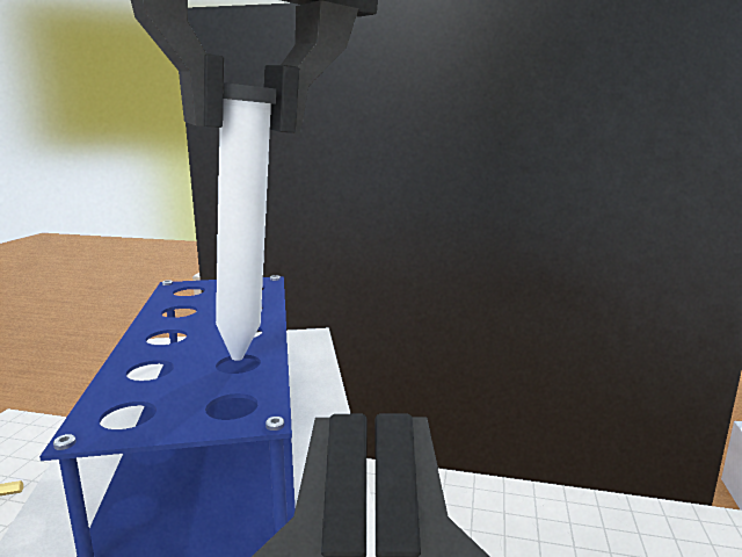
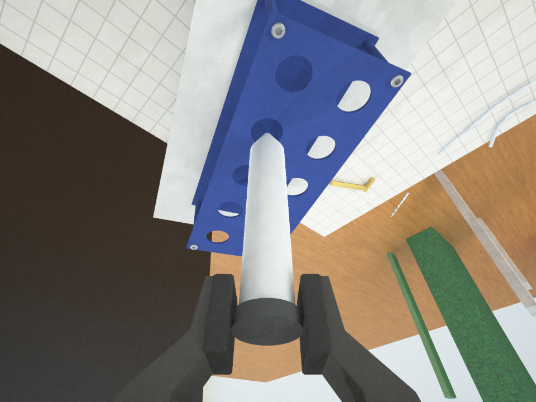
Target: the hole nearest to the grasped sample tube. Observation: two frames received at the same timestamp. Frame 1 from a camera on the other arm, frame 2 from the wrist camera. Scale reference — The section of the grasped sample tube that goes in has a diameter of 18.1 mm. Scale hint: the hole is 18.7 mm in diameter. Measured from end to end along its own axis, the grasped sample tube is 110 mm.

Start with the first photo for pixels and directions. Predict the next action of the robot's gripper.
Tilt the grasped sample tube's rear end 5 degrees to the left and 3 degrees further from the camera, pivoting on its tip. Move the grasped sample tube 1.0 mm nearer to the camera. Then push it straight in.
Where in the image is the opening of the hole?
(238, 363)
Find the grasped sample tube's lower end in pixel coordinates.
(237, 358)
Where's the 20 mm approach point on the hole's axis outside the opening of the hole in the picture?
(235, 319)
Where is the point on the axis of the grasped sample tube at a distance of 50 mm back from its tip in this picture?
(241, 244)
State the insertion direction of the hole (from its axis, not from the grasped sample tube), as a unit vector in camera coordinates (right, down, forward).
[0.00, 0.96, 0.29]
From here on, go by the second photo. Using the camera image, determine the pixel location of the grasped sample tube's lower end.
(267, 136)
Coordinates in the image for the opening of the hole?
(266, 132)
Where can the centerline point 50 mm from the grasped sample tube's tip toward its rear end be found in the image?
(267, 196)
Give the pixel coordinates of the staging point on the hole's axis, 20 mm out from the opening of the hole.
(269, 154)
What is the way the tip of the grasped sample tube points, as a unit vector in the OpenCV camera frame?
[0.00, -0.69, 0.72]
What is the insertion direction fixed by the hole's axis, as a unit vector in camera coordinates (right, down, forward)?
[-0.08, -0.74, 0.67]
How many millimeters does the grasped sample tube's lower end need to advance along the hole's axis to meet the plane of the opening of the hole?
2.2 mm
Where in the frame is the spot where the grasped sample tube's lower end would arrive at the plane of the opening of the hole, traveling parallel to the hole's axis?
(266, 134)
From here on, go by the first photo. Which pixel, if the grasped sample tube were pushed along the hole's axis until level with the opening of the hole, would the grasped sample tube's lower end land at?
(237, 362)
